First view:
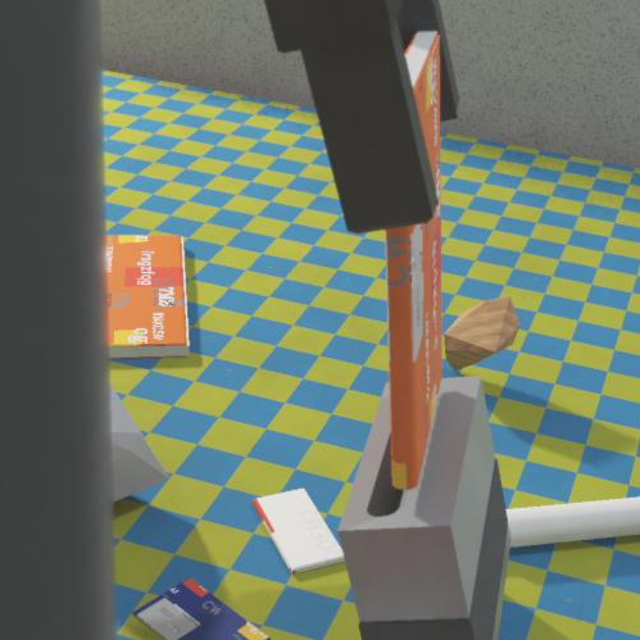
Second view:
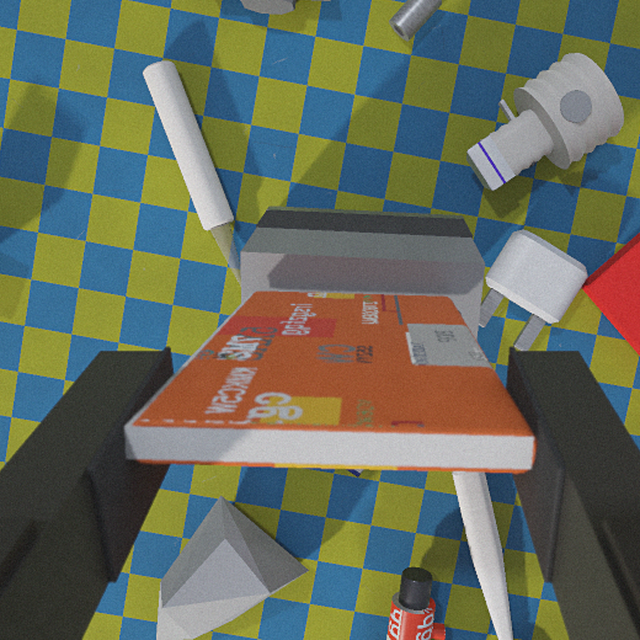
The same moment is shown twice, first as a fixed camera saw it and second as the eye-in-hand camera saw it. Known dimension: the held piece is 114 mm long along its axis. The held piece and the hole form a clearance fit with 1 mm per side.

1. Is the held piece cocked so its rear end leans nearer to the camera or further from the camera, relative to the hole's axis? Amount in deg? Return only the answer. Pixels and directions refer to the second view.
nearer, 9 degrees
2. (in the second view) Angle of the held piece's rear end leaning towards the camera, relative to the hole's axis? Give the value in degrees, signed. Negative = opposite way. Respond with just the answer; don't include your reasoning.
9
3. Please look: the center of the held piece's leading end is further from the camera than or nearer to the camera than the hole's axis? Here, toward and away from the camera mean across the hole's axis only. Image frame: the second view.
nearer
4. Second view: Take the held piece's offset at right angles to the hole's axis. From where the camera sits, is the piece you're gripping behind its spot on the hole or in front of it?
In front
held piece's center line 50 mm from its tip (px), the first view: (416, 279)
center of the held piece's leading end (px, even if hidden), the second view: (352, 304)
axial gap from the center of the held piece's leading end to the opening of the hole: 5.2 mm
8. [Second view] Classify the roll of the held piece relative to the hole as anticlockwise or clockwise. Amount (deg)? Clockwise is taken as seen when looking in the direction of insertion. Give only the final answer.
anticlockwise, 1 degree
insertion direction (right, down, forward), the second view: [0.00, -0.34, 0.94]
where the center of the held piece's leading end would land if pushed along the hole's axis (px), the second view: (352, 298)
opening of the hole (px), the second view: (361, 316)
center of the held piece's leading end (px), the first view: (418, 426)
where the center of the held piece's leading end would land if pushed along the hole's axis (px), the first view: (421, 441)
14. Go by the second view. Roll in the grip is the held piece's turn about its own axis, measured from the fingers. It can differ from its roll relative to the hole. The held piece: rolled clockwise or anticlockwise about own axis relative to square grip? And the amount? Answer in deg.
clockwise, 2 degrees
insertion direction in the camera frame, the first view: [0.17, 0.90, 0.40]
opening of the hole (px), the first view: (400, 448)
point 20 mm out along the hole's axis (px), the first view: (388, 392)
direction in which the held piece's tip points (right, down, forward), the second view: [-0.01, -0.18, 0.98]
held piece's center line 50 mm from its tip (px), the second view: (346, 344)
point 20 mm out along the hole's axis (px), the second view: (360, 341)
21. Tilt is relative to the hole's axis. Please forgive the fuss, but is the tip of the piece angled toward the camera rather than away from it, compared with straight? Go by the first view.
No
